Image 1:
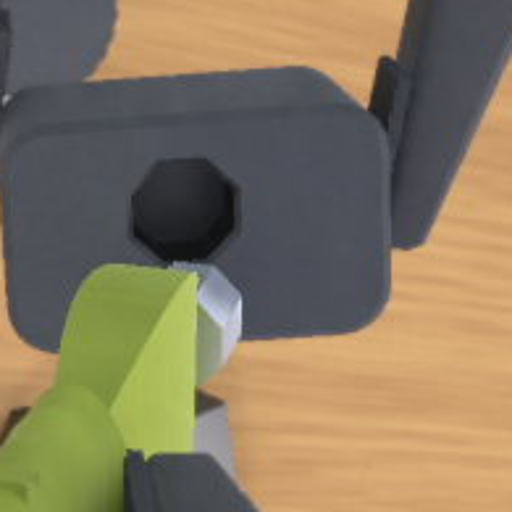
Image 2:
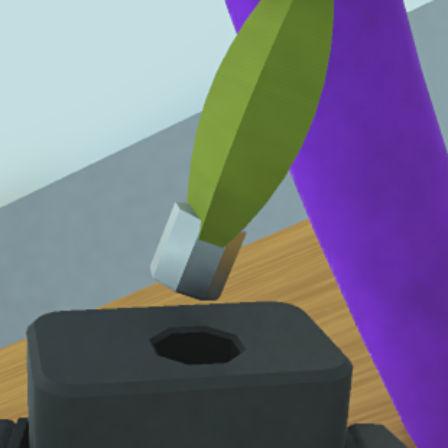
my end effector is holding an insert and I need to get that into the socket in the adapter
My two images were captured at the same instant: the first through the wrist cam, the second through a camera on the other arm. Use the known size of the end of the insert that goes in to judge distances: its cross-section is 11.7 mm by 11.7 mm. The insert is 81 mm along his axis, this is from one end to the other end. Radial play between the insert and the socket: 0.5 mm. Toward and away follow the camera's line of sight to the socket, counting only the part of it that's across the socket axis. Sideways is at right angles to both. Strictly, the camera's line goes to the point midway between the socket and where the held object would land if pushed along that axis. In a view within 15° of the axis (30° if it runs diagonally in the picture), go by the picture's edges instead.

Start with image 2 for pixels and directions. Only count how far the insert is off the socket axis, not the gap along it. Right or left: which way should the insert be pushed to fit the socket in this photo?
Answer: It should be pushed to the right.
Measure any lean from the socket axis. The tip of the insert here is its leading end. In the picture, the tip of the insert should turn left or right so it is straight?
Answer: right
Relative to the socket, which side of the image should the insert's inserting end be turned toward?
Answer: Right
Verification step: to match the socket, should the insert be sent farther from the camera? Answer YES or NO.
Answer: NO
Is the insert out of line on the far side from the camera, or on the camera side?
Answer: On the far side from the camera, 10 mm.
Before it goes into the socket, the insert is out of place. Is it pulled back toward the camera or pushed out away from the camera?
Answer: Pushed out
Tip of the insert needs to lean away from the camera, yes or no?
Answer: Yes
